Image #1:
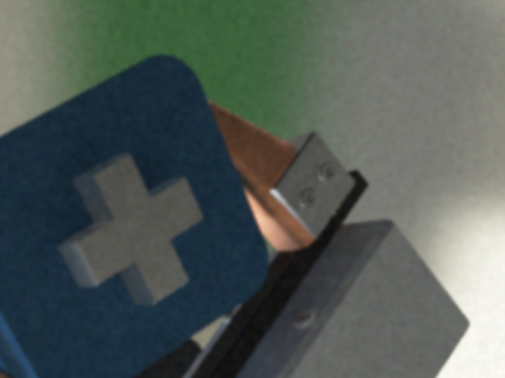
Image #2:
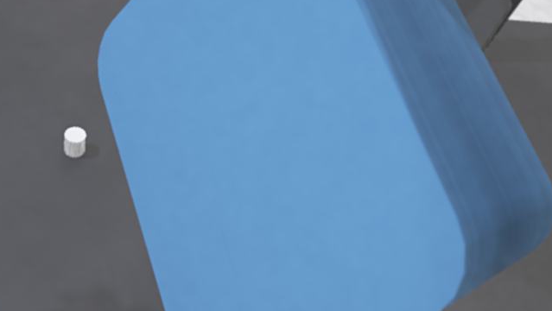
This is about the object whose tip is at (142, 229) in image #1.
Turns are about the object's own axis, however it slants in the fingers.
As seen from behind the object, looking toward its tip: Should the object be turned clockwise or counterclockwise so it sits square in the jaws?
Clockwise
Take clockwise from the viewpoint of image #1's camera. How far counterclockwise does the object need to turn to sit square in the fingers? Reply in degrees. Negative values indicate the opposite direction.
+21
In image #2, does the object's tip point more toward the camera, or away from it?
Away
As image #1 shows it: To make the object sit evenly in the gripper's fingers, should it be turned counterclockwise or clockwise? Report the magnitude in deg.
Counterclockwise, 21°
